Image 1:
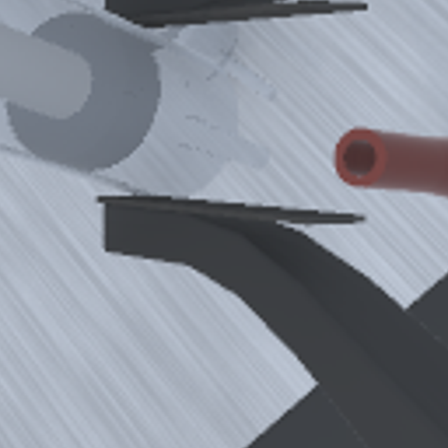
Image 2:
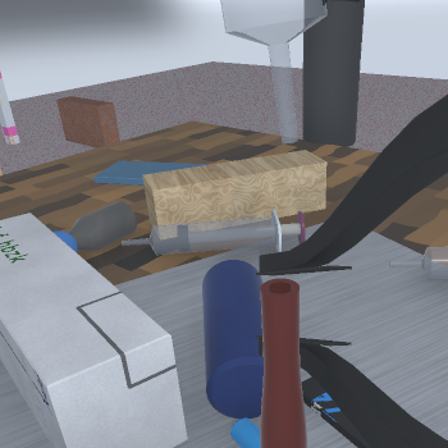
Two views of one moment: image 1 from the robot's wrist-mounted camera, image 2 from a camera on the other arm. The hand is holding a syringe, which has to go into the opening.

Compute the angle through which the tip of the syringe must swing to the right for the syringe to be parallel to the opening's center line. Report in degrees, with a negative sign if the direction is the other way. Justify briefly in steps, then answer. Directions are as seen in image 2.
Tip at (290, 141)
20 mm back along its center line: (275, 21)
If it were straight, that would be at (288, 20)
The difference has a component of 13.3 px to the left
At about 5.95 px/mm, that's 13.3 / 5.95 = 2.2 mm
Its rear end leans asin(2.2 / 20) = 6° that way, so its tip points to the right
Final answer: -6
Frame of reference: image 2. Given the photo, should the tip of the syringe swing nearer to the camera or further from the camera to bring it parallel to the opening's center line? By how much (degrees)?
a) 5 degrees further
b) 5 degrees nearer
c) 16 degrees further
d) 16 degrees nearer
a
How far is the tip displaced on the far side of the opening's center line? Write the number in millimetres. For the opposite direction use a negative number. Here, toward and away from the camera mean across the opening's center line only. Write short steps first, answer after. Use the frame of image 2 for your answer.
Image 2: tip at (290, 141), opening at (279, 287)
Image 1: tip at (259, 157), opening at (359, 157)
Let g be the gap along the axis, d the offset away from image 2's camera, and s the offset to the right in image 2
s ≈ 2.5 mm
In image 2 it looks 27.2 mm out along the axis: 0.87 g + 0.5 d - 0.01 s = 27.2
In image 1 it looks 12.1 mm out along the axis: 0.5 g - 0.81 d - 0.31 s = 12.1
Solving: g = 29.8 mm, d = 2.5 mm
Final answer: +2.5
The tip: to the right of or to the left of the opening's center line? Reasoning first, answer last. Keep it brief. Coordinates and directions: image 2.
Tip at (290, 141), opening at (279, 287)
Gap along the axis ≈ 29.8 mm
Pushed straight in, it lands at (291, 281)
Its miss has a component of 11.6 px to the right
Scale that way ≈ 4.66 px/mm
Offset = 11.6 / 4.66 = 2.5 mm
Final answer: Right
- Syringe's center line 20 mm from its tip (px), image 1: (170, 124)
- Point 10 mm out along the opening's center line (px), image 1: (321, 153)
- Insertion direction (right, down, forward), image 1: [0.64, 0.07, 0.77]
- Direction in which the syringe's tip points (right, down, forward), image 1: [0.58, 0.20, 0.79]
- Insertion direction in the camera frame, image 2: [0.04, 0.84, 0.54]
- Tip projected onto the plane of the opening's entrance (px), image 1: (379, 169)
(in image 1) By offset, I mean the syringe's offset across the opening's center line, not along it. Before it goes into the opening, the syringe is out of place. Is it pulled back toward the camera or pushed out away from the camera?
Pulled back
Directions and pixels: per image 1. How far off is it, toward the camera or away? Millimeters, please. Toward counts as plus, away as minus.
+3.4 mm
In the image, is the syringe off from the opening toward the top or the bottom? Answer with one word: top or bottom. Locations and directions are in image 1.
bottom
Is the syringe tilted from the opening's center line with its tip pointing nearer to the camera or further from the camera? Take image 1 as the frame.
Further
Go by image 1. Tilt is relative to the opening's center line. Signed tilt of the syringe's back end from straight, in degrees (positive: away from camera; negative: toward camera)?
-3°
